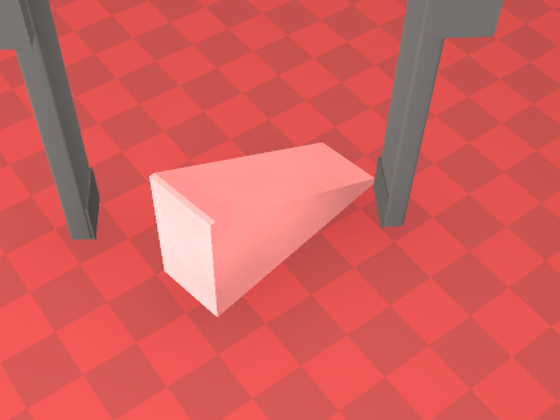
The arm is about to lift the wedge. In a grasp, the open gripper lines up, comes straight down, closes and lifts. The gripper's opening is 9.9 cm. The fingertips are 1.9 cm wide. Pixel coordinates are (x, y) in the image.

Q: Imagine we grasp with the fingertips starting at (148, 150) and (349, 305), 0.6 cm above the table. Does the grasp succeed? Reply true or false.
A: true
